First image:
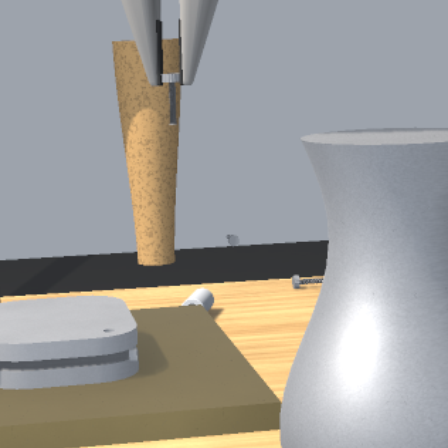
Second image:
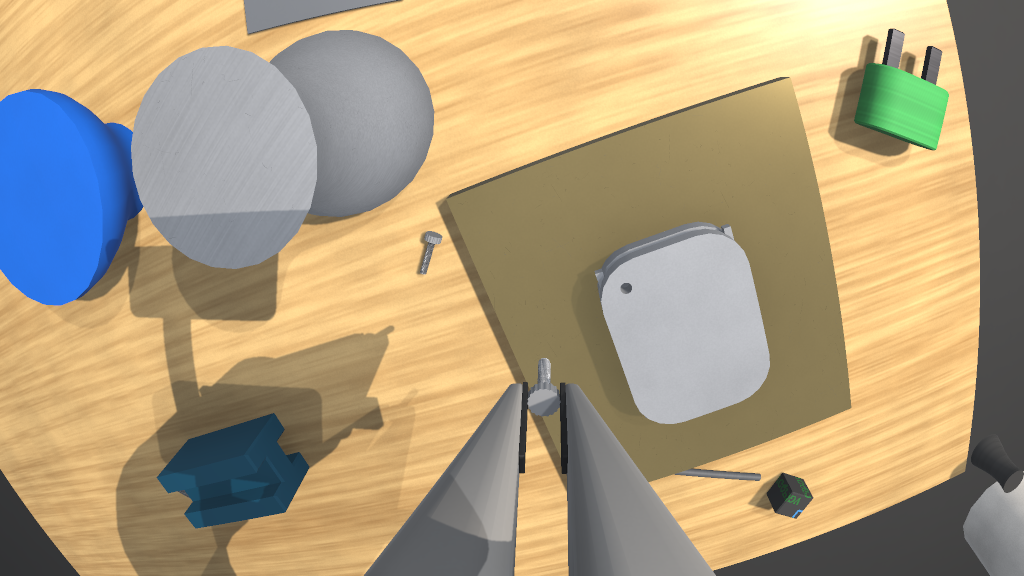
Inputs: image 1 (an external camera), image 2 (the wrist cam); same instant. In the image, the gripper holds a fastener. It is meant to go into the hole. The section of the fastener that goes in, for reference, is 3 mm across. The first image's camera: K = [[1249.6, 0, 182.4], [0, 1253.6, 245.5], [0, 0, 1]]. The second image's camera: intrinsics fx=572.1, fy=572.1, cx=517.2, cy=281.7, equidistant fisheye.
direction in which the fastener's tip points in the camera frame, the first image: [0.04, 0.98, 0.17]
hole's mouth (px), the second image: (626, 288)
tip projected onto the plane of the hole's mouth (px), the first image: (182, 338)
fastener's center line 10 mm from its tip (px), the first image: (172, 96)

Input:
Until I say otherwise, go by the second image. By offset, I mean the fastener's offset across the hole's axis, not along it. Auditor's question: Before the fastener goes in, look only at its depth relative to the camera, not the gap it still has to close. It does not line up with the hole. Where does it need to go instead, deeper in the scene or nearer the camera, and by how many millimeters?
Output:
Deeper in the scene, 17.3 mm

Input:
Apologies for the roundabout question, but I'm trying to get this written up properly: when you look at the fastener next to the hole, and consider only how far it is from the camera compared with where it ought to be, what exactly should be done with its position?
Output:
Move it farther from the camera
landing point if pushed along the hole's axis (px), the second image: (544, 260)
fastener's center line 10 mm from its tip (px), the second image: (544, 384)
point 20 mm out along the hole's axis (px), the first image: (106, 279)
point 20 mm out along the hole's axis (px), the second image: (633, 309)
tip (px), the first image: (173, 124)
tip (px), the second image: (544, 362)
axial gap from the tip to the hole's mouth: 7.86 cm
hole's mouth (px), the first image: (109, 330)
